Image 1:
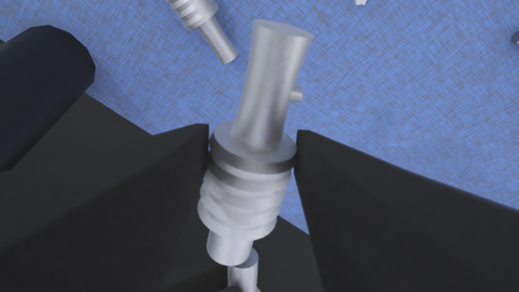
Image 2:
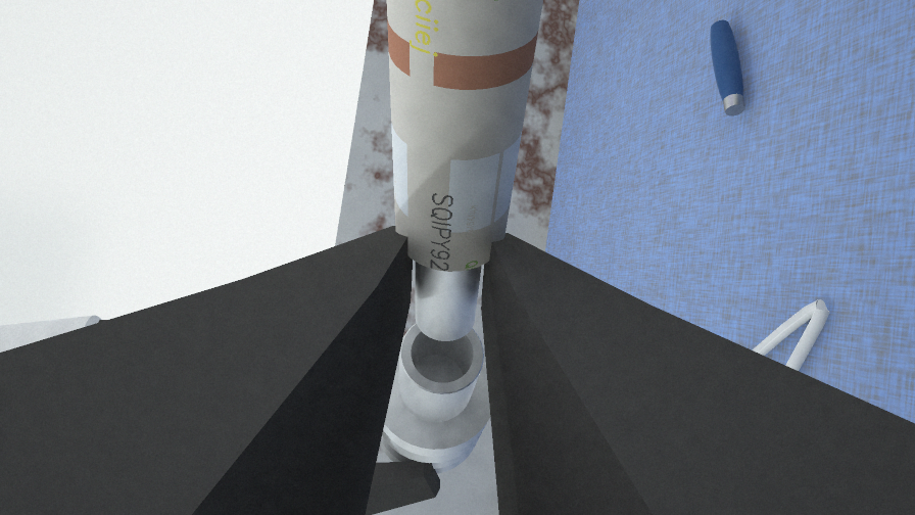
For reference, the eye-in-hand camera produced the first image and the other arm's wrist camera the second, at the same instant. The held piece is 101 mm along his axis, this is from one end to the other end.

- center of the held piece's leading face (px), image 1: x=228, y=248
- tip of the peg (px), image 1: x=243, y=256
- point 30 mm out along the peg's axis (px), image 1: x=244, y=205
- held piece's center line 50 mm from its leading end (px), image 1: x=250, y=159
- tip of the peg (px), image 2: x=445, y=316
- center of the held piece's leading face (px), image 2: x=442, y=352
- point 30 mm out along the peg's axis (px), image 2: x=441, y=379
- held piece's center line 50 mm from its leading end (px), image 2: x=429, y=413
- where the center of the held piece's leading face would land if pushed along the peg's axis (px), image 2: x=443, y=340
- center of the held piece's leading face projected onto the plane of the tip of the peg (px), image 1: x=228, y=256
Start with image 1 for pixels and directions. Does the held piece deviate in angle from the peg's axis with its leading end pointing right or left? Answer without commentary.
left
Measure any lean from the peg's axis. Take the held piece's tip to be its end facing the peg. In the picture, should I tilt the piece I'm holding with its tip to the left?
No
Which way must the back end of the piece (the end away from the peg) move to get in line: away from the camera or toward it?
Away from the camera
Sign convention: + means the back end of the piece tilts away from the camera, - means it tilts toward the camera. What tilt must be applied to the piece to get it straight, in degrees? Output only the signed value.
+4
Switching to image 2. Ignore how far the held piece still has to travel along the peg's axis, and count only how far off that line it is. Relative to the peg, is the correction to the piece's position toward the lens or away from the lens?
Away from the lens
